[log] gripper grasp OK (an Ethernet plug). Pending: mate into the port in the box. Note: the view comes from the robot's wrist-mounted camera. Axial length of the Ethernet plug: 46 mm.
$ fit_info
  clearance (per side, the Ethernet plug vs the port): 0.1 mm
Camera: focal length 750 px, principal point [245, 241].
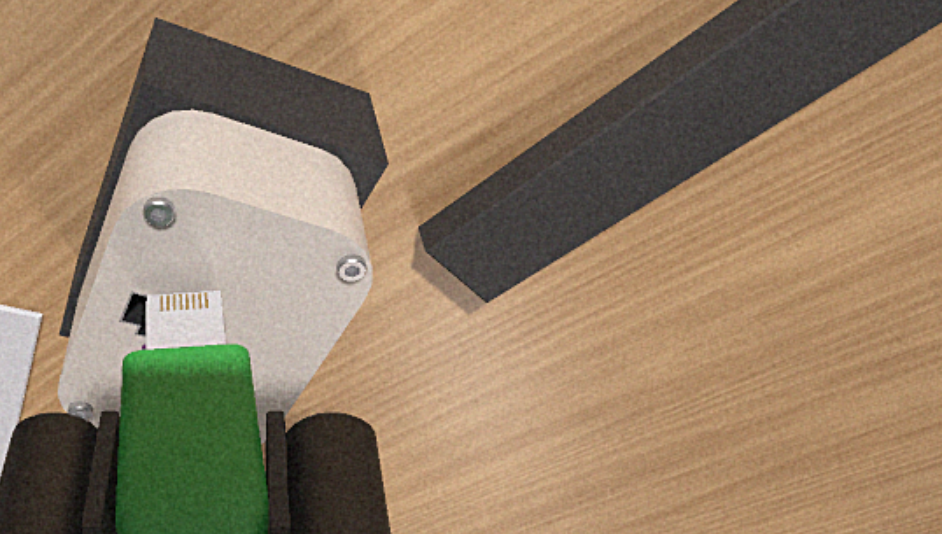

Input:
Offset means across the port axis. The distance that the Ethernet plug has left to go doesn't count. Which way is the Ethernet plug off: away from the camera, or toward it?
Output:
toward

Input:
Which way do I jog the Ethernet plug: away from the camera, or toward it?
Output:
away

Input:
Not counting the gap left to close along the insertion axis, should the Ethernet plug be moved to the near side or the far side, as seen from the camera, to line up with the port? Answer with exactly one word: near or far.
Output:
far

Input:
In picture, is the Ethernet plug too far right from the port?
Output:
Yes

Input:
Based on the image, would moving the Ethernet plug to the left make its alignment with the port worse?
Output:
No

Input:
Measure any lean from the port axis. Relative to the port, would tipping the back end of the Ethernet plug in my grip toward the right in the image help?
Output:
No

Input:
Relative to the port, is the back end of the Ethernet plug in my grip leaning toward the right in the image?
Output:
Yes

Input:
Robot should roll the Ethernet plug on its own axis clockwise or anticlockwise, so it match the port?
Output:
clockwise

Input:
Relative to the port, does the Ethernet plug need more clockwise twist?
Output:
Yes.
